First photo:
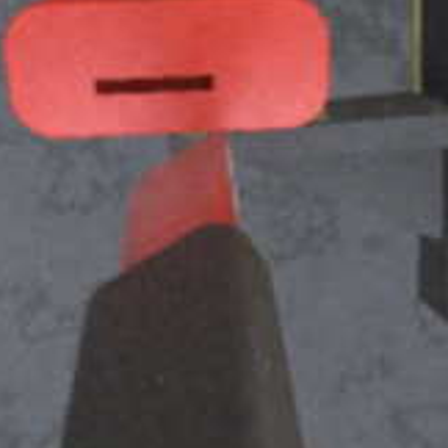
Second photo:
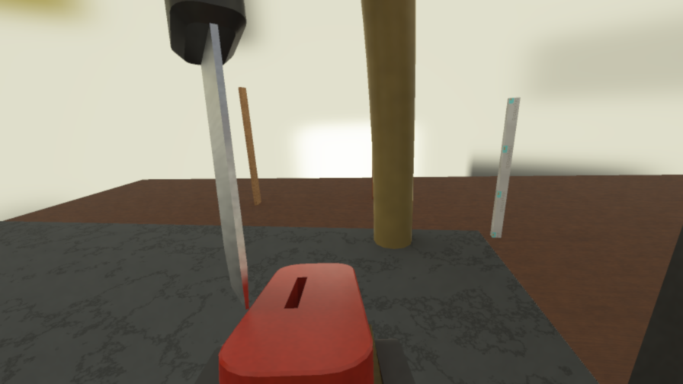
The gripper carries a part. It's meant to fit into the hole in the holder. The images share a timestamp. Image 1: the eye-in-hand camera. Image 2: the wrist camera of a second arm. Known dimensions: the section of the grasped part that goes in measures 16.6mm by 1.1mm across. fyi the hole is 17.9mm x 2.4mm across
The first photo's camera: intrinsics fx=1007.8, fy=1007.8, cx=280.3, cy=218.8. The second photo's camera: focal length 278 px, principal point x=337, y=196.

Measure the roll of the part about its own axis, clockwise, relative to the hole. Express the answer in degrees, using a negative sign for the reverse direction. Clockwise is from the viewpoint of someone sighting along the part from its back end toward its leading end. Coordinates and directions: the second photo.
-30

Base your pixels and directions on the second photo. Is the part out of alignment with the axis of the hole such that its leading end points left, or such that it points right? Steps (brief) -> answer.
Leading end at x=239, y=296
50 mm back along its center line: x=205, y=30
If it were straight, that would be at x=230, y=36
The difference has a component of 23.6 px left
At about 5.78 px/mm, that's 23.6 / 5.78 = 4.1 mm
Its back end leans asin(4.1 / 50) = 5° that way, so its leading end points right
=> right

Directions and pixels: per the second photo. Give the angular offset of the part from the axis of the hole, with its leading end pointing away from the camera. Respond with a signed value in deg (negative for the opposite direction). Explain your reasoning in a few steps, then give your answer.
If it were straight, the part would be seen about 71° from end-on
It's seen about 70° from end-on
Its back end leans 71 - 70 = 1° closer to the camera, so its leading end points farther from the camera
=> 1

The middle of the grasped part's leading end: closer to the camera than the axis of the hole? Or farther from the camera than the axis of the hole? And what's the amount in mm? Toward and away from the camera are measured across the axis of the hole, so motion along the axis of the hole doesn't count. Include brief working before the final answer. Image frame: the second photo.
Leading end at x=239, y=296, hole at x=297, y=290
Gap along the axis ≈ 0.2 mm
Pushed straight in, it lands at x=239, y=297
Its miss has a component of 0.7 px closer to the camera
Scale that way ≈ 1.74 px/mm
Offset = 0.7 / 1.74 = 0.4 mm
=> closer, 0.4 mm
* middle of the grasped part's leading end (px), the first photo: x=179, y=154
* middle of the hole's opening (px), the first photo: x=154, y=85
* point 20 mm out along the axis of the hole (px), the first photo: x=142, y=112
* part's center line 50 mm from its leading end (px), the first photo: x=178, y=301
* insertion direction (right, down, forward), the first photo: [-0.04, -0.31, 0.95]
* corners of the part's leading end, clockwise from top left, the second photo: x=231, y=287, x=234, y=286, x=249, y=308, x=245, y=309
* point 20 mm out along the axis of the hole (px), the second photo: x=294, y=192
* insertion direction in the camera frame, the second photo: [0.03, 1.00, 0.01]
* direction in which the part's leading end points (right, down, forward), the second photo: [0.10, 0.99, 0.06]
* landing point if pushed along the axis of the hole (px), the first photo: x=179, y=154
